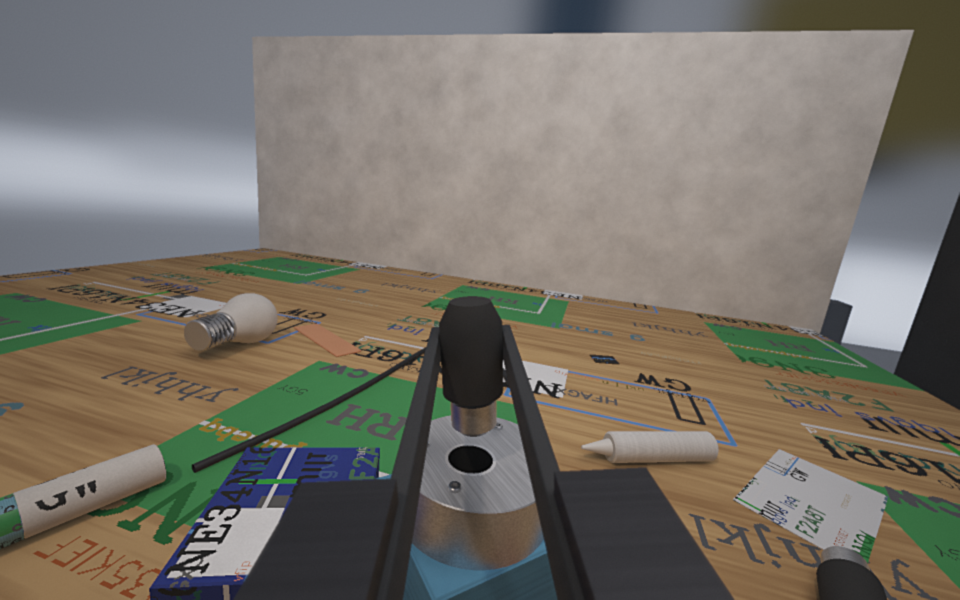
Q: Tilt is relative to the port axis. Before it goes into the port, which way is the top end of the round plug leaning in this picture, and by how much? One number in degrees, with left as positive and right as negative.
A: 6.9°
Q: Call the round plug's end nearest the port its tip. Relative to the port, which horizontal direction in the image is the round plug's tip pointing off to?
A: Right
